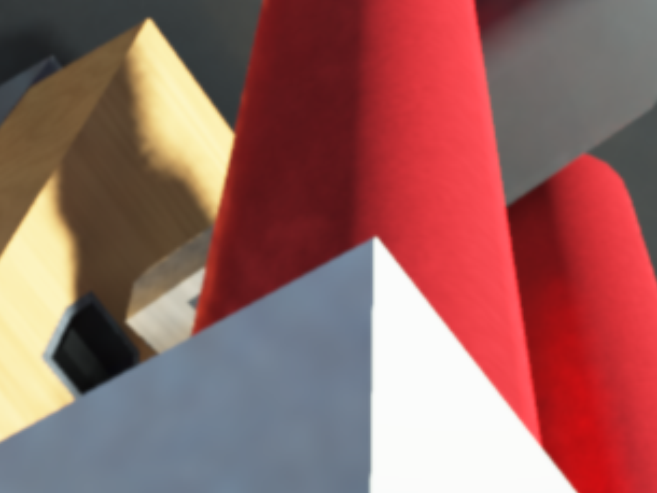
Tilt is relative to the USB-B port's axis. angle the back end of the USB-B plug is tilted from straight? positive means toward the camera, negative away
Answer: -2°
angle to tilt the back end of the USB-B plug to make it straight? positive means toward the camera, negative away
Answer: +2°
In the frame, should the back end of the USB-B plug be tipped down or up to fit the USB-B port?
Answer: down
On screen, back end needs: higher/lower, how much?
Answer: Lower, 5°
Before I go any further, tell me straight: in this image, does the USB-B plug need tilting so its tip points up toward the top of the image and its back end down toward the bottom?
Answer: Yes
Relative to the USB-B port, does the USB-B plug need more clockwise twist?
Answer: Yes.
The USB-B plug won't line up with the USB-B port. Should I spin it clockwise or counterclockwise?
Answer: Spin it 6° clockwise.
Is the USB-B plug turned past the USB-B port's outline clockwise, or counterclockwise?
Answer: counterclockwise
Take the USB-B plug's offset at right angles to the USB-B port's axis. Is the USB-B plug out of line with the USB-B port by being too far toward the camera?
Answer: No
